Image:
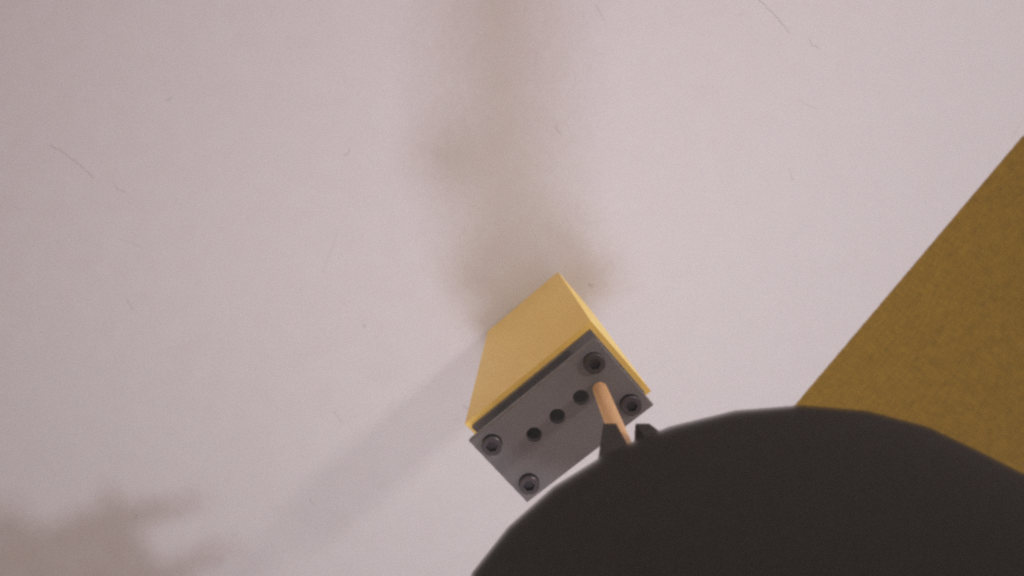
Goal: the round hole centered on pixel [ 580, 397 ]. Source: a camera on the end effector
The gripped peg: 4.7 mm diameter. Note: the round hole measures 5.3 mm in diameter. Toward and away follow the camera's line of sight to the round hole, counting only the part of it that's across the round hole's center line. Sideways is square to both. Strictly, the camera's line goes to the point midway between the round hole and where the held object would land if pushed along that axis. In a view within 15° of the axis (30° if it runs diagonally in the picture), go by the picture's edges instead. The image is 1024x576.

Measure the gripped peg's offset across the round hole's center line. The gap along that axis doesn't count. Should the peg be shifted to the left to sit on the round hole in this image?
Yes
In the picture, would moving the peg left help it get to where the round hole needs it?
Yes
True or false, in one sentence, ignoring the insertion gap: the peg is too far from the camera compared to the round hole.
False, it is not too far from the camera.
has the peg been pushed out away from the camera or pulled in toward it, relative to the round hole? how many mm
pulled in toward the camera, 1.1 mm
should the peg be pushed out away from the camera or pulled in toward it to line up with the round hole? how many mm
pushed out away from the camera, 1.1 mm
